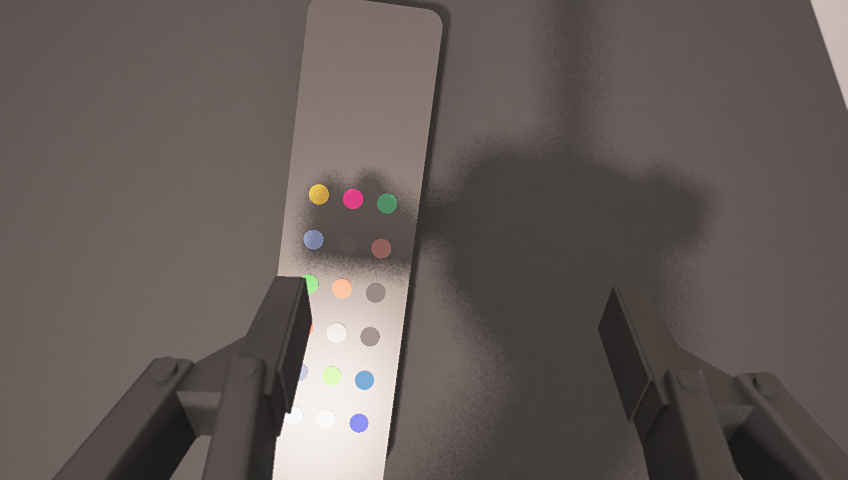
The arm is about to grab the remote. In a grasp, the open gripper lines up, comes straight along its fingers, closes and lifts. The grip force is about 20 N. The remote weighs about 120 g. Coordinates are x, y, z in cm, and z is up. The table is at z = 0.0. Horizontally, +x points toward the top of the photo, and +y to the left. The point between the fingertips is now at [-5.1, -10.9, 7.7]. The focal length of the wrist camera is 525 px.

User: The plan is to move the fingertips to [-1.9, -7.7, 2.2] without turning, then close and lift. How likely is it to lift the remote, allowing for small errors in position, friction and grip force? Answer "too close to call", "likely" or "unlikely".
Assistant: too close to call
